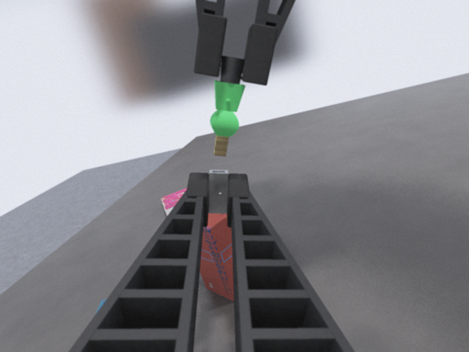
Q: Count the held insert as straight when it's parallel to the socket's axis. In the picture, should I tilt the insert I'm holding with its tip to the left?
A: No

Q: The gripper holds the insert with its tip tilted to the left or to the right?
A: The tip is tilted to the left.

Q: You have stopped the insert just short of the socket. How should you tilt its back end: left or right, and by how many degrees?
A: Left, 6°

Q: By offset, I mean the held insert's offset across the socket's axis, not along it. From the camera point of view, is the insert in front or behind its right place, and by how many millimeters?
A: In front, 7.6 mm
